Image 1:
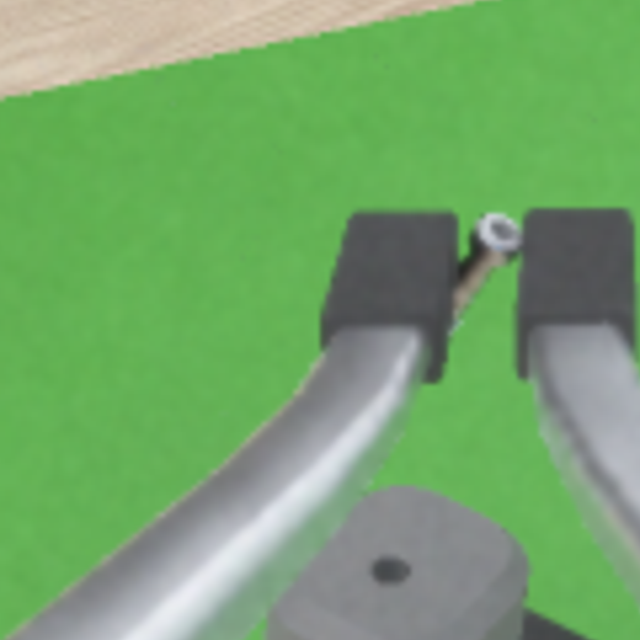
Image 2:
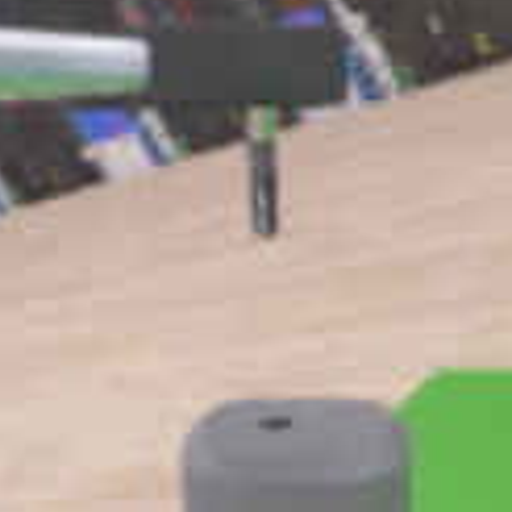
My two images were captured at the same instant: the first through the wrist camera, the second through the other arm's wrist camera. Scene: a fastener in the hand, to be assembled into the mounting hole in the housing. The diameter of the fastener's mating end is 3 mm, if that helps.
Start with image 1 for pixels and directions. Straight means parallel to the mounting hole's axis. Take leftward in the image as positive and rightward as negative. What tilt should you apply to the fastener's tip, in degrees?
-21°
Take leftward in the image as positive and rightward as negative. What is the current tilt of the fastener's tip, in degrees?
21°
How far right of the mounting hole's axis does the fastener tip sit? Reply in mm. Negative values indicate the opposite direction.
-1.5
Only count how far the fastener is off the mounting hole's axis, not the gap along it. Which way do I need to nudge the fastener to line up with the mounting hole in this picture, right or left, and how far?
Right, 1.5 mm
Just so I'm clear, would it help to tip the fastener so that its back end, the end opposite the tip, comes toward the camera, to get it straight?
No
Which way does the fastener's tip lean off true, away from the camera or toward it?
Away
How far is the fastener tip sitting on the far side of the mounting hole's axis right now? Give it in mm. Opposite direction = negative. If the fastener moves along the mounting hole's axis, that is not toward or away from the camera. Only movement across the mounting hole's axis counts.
0.1
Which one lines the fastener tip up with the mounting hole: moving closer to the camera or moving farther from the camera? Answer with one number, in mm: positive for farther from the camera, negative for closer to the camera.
-0.1
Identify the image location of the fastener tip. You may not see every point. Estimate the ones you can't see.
(393, 390)
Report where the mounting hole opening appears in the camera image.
(390, 570)
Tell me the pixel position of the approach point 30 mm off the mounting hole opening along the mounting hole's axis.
(417, 312)
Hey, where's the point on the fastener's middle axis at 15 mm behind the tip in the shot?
(464, 286)
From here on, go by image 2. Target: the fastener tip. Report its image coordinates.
(265, 231)
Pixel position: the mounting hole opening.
(276, 423)
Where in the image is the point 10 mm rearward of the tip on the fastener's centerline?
(262, 150)
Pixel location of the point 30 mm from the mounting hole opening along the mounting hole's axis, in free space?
(268, 148)
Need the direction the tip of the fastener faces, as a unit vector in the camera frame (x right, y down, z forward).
[-0.04, 0.72, 0.69]
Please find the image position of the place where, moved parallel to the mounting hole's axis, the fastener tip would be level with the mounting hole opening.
(270, 419)
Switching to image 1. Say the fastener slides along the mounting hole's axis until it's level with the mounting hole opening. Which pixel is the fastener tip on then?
(375, 569)
